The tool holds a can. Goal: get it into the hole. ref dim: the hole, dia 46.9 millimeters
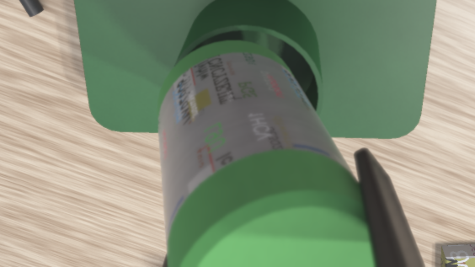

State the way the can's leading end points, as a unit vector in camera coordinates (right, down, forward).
[-0.23, -0.34, 0.91]

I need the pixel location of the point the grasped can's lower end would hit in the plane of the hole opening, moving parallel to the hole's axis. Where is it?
(229, 93)

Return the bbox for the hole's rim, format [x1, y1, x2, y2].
[174, 30, 317, 155]

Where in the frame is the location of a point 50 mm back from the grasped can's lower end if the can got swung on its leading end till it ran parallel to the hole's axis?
(204, 216)

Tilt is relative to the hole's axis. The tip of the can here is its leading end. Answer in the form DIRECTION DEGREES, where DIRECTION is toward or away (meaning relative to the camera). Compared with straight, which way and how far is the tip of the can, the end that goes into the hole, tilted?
away 5

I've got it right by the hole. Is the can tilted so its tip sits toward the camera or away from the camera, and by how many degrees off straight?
Tip away from the camera, 5°

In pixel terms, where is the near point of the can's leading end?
(236, 44)

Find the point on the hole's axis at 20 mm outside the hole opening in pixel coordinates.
(240, 131)

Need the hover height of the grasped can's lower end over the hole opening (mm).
5.4 mm

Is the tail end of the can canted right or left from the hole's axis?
Right

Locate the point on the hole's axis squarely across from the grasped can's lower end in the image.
(244, 105)

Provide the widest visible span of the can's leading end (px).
127 px

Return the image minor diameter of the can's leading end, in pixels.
110 px

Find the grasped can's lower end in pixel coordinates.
(228, 102)

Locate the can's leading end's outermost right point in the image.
(288, 105)

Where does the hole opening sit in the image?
(246, 96)
